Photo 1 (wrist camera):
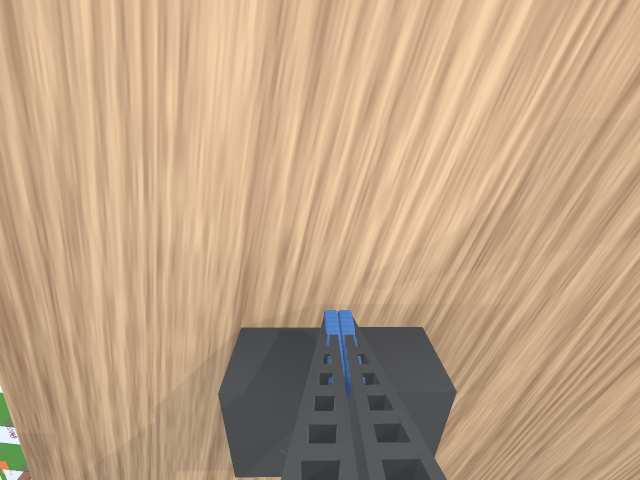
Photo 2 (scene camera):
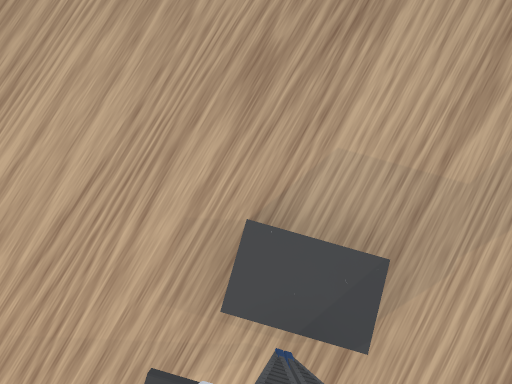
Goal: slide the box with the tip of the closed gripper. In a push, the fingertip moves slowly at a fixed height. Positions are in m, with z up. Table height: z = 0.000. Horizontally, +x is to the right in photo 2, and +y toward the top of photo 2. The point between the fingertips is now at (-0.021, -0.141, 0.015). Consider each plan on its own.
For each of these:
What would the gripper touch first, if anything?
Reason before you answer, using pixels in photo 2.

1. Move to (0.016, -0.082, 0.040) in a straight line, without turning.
Path of the gripper's tip: (282, 356) to (350, 259)
Height above the table: 0.015 m to 0.040 m
After 0.016 m, a finger hits the box at (293, 332).
Answer: The box

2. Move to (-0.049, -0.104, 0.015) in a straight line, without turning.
Path of the gripper's tip: (282, 356) to (236, 294)
Height above the table: 0.015 m to 0.015 m
After 0.024 m, a finger hits the box at (253, 321).
Answer: The box

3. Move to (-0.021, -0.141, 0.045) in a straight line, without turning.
Path of the gripper's tip: (282, 356) to (286, 375)
Height above the table: 0.015 m to 0.045 m
Nothing is in the way.
Answer: Nothing

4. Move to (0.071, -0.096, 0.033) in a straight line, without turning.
Path of the gripper's tip: (282, 356) to (443, 284)
Height above the table: 0.015 m to 0.033 m
After 0.022 m, a finger hits the box at (314, 338).
Answer: The box
